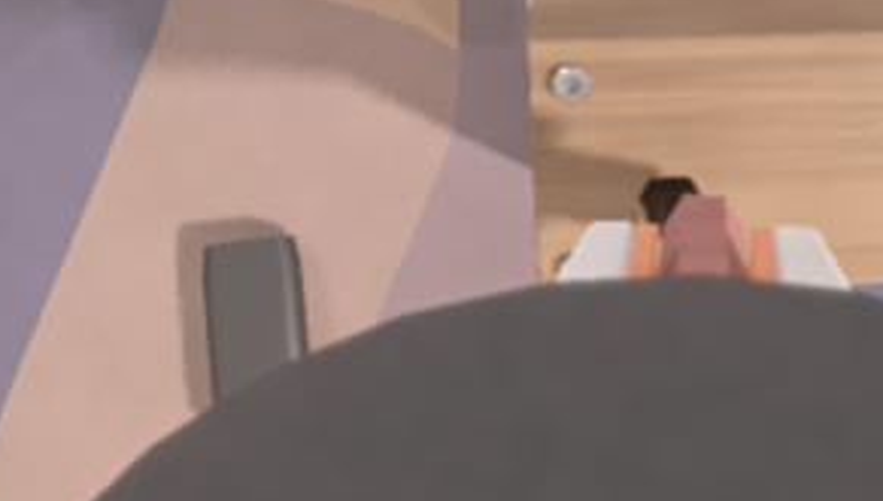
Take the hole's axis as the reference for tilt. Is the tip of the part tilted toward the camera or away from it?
away

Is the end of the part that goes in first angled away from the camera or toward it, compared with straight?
away

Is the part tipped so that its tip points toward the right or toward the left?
Its tip points toward the right.

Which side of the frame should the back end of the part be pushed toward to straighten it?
Right

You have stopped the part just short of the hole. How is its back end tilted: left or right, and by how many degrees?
Left, 5°

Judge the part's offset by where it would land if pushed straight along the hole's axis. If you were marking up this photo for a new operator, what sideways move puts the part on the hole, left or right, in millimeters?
Left, 4 mm
